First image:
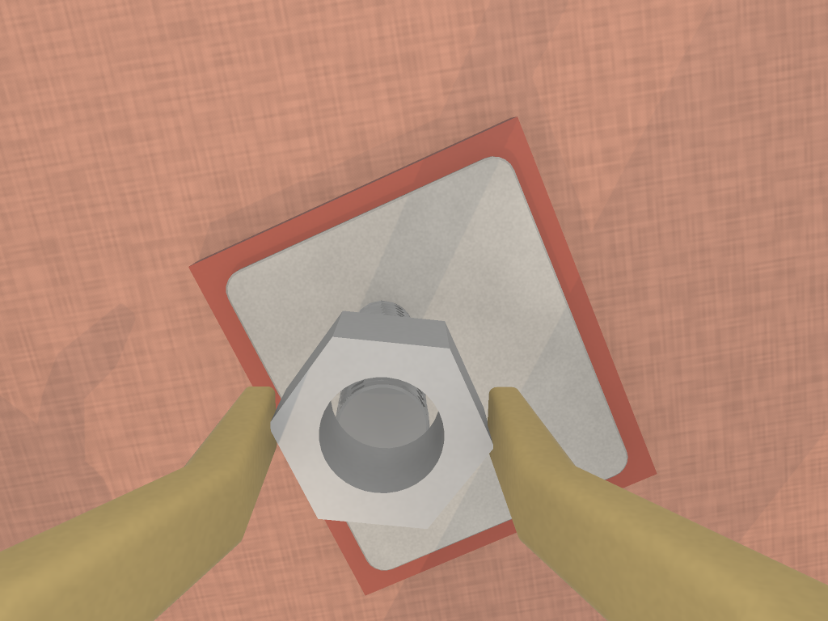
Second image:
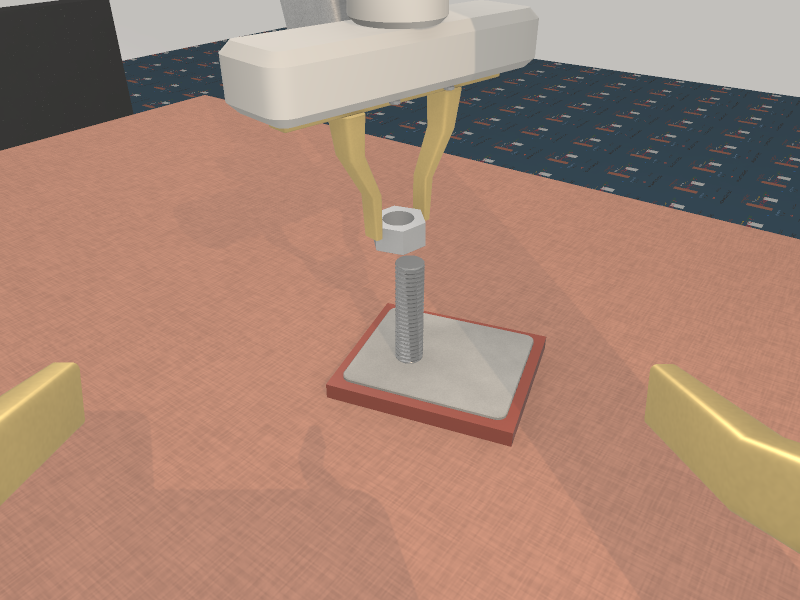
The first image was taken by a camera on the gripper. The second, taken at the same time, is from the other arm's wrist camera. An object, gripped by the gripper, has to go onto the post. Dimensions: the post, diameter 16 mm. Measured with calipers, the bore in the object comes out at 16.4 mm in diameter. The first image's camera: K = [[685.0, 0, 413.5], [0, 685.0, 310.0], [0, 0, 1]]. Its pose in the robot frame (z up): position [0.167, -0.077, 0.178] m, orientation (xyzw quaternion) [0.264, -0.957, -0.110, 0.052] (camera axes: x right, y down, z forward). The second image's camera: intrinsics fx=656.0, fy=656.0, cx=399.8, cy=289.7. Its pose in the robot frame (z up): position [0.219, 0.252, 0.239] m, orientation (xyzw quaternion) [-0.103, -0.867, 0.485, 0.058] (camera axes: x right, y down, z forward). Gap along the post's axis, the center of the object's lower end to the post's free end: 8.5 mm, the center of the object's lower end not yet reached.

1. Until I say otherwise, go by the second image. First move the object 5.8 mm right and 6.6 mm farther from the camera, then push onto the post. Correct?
Not yet. That move goes the wrong way. Shift the object 5.8 mm right and 6.6 mm closer to the camera. Then slide it straight on.
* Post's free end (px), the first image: [382, 429]
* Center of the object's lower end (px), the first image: [385, 397]
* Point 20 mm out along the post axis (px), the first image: [381, 488]
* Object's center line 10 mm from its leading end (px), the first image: [382, 425]
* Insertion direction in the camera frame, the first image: [-0.04, -0.24, 0.97]
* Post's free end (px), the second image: [409, 261]
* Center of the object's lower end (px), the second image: [398, 241]
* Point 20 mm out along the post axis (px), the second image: [410, 227]
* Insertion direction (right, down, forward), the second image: [0.00, 0.85, 0.52]
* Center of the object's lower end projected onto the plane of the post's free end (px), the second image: [399, 255]
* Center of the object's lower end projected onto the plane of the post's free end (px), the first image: [385, 378]
